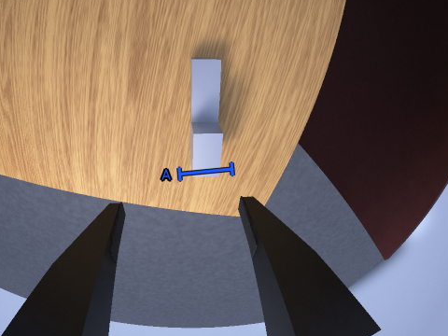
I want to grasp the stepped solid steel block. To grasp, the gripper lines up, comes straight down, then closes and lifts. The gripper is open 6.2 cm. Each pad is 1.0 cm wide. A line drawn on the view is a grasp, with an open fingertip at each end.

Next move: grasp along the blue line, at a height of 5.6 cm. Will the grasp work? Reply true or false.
false
